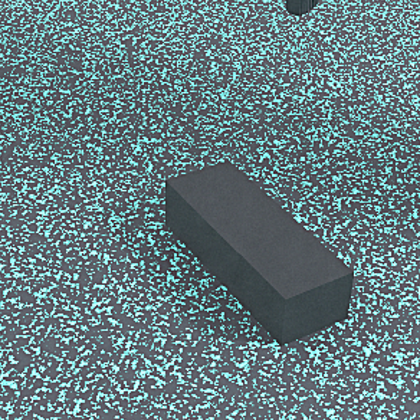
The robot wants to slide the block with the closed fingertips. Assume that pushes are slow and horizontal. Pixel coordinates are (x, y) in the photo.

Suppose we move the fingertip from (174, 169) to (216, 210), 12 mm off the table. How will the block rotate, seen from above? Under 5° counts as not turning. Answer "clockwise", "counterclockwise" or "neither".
neither
